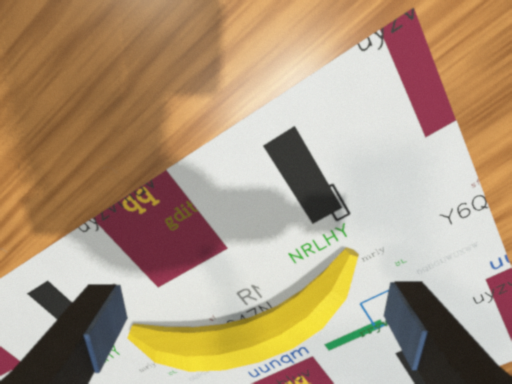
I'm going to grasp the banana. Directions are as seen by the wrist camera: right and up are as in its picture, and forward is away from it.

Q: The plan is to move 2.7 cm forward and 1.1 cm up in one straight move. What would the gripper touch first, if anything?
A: Nothing

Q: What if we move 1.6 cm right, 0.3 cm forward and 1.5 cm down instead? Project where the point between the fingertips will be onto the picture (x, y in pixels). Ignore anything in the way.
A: (302, 342)

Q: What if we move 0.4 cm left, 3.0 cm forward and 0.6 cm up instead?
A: (246, 262)

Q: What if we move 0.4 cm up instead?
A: (255, 289)

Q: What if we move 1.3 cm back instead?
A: (256, 316)
